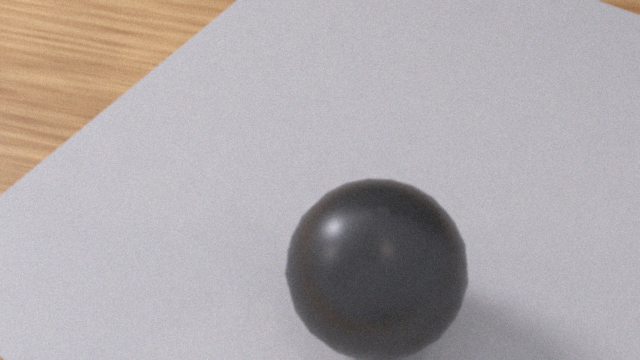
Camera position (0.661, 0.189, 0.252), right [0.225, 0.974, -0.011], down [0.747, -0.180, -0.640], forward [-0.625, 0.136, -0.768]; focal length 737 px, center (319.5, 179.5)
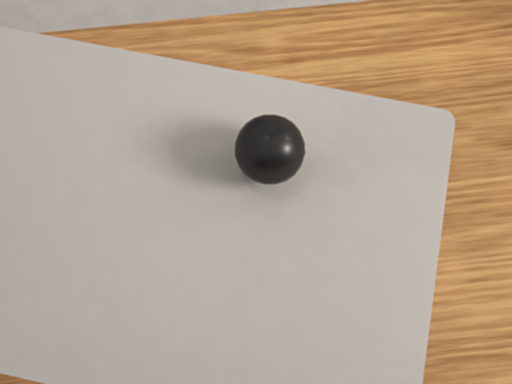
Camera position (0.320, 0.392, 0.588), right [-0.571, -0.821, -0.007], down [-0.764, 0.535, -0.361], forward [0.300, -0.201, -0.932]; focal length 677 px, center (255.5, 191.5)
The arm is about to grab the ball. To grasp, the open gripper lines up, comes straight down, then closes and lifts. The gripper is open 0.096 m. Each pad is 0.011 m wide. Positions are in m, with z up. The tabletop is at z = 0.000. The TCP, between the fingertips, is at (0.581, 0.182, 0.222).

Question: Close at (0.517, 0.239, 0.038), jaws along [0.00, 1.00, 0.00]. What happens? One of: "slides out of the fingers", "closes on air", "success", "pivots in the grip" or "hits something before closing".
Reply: success

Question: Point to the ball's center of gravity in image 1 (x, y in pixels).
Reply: (376, 268)
